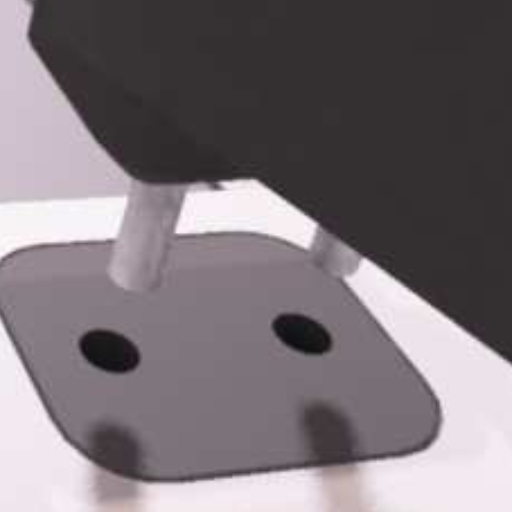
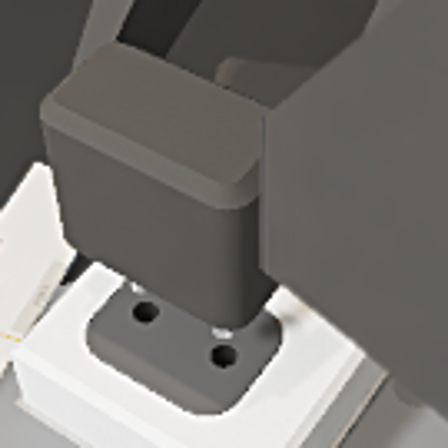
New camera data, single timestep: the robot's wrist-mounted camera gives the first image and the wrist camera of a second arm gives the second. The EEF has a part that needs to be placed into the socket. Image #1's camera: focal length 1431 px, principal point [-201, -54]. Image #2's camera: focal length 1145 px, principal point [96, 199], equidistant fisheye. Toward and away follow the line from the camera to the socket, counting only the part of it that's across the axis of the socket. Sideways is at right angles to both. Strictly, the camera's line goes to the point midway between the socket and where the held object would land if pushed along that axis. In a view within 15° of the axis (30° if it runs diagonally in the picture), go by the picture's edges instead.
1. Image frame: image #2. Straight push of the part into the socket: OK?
Yes. It's lined up and straight, so push it straight in.
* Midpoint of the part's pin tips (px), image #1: [234, 271]
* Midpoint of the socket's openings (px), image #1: [207, 342]
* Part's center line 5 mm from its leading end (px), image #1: [249, 225]
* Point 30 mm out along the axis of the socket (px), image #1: [301, 56]
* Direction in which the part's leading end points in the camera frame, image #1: [-0.11, 0.88, 0.47]
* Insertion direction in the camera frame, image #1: [-0.11, 0.88, 0.46]
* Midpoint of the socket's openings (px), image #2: [183, 333]
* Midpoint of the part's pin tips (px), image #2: [182, 308]
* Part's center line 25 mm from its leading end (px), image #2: [176, 226]
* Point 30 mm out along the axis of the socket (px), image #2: [176, 239]
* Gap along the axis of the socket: 0.84 cm
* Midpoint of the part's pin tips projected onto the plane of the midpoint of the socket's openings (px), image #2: [184, 332]
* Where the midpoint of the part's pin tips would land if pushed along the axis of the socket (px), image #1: [209, 344]
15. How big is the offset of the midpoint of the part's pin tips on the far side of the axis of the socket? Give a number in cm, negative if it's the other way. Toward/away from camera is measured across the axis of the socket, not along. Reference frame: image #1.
-0.02
